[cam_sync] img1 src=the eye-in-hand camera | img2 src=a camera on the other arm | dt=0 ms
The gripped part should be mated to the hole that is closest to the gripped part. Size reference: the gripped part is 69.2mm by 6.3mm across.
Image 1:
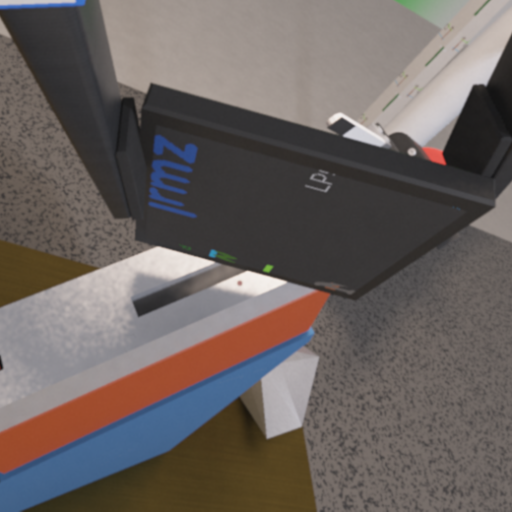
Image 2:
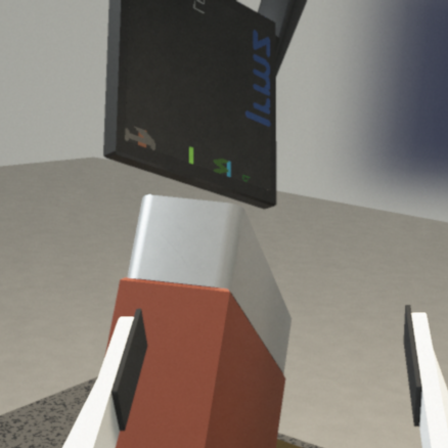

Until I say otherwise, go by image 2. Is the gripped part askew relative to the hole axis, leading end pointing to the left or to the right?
Right
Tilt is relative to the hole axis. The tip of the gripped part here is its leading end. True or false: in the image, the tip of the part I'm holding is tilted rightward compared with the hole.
True
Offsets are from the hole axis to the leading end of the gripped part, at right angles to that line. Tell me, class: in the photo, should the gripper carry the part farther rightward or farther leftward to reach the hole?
It should carry it farther rightward.
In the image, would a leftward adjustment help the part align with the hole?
No
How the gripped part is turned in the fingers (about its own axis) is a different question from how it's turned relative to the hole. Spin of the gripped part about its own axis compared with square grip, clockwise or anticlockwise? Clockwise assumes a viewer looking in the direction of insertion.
Clockwise
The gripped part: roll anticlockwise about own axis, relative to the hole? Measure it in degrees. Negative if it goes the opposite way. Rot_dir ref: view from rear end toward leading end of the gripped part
-37
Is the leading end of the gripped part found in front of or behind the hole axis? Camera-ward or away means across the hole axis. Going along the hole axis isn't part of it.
Behind
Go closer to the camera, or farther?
Closer.
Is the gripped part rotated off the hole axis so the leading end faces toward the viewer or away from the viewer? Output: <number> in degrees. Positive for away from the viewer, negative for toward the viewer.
0
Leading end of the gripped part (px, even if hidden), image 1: (247,261)
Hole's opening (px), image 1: (231,266)
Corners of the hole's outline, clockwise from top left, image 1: (130,297), (313,222), (324,239), (138,317)
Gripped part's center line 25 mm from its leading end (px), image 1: (265,232)
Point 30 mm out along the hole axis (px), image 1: (238,225)
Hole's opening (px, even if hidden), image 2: (210,244)
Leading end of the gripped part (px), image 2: (197,184)
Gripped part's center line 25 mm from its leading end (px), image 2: (198,114)
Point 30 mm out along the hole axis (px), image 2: (225,159)
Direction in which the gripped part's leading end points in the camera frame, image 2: [0.02, 0.98, -0.21]
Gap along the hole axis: 20 mm
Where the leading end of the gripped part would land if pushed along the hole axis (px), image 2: (187,241)
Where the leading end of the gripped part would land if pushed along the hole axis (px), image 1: (241,286)
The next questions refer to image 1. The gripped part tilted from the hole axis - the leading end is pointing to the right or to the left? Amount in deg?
7° left
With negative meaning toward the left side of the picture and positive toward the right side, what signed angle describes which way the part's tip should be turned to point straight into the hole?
+7°
